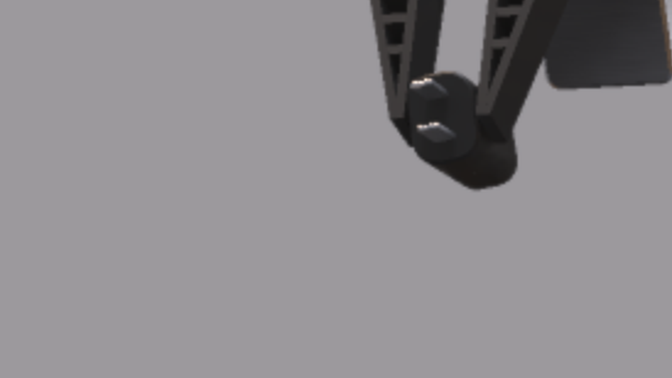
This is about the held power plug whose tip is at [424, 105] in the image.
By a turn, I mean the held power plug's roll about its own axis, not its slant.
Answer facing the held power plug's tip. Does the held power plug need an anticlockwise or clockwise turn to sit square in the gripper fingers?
Clockwise

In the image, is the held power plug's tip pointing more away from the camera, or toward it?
Toward

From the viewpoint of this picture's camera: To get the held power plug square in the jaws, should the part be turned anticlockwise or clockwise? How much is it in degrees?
9.4° clockwise

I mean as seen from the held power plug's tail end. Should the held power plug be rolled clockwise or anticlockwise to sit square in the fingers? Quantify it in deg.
9.4° anticlockwise

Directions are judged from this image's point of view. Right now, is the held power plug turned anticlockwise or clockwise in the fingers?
Anticlockwise
